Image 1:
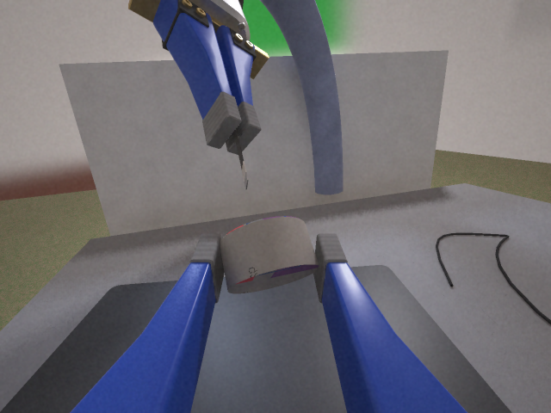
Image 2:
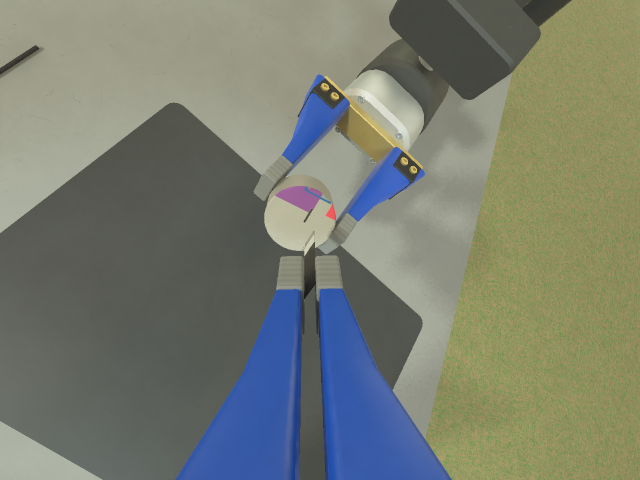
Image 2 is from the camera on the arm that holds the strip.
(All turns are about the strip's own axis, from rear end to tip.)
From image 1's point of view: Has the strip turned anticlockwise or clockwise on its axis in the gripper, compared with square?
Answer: anticlockwise
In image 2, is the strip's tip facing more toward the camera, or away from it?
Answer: away
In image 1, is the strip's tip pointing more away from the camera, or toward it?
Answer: toward
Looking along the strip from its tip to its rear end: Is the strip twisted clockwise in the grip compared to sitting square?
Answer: no
